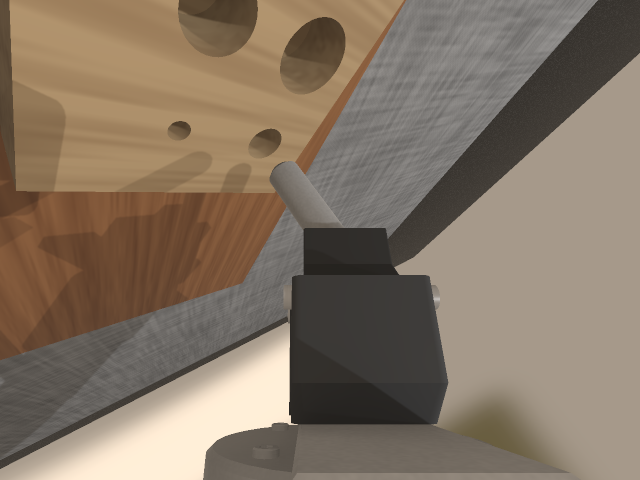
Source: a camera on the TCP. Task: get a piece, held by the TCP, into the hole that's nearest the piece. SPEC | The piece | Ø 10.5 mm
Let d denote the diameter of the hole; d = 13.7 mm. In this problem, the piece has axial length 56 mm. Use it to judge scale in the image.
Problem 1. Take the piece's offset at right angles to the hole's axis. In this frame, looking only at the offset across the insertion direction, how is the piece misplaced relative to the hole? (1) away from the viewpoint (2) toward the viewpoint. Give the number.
2
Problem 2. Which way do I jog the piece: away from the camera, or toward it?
away
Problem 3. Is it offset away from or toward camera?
Toward
